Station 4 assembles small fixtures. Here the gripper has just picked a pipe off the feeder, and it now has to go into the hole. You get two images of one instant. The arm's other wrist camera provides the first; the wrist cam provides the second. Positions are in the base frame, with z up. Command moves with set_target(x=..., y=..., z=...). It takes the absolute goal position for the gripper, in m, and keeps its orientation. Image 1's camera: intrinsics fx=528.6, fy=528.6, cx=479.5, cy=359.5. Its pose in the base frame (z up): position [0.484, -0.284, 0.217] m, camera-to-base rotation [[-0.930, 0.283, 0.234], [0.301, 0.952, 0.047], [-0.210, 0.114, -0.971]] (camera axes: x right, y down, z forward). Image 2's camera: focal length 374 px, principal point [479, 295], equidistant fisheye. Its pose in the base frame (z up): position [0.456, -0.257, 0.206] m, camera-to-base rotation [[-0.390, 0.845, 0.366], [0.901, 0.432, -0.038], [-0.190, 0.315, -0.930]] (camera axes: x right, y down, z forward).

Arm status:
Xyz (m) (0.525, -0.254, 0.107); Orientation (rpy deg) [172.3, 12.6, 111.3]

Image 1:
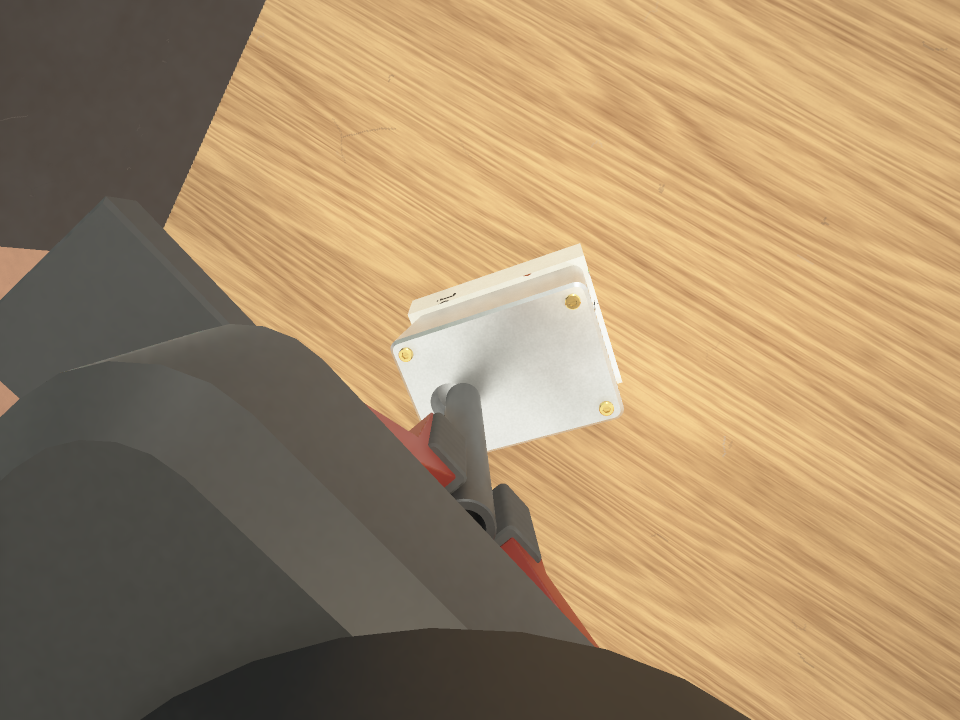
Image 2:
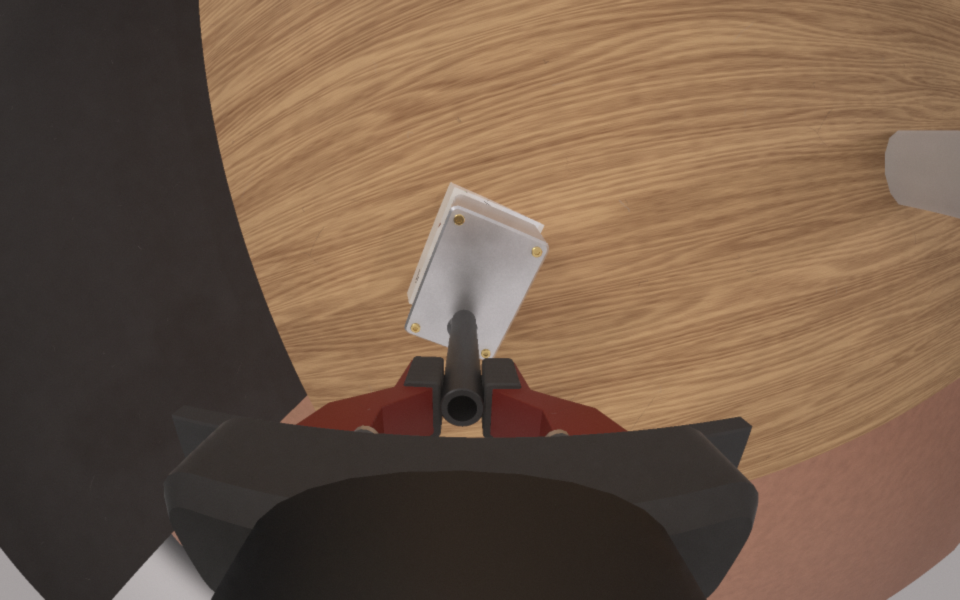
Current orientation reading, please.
[172.3, 12.6, 111.3]

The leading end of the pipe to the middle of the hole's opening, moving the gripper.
set_target(x=0.530, y=-0.254, z=0.104)
